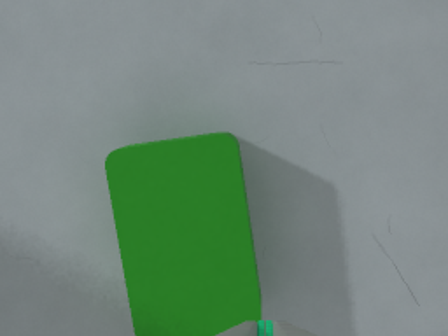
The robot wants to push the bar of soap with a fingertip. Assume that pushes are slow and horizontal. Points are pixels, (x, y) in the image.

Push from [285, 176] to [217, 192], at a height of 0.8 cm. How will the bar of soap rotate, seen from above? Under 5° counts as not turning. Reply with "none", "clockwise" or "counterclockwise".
counterclockwise
